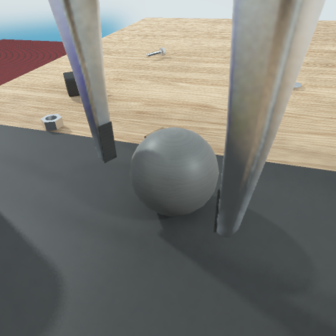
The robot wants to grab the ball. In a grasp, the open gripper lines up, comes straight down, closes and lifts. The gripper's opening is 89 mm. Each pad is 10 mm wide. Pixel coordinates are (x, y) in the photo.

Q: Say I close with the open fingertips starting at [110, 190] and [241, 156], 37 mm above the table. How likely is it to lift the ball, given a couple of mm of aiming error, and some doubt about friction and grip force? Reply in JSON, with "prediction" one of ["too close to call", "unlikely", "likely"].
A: {"prediction": "likely"}
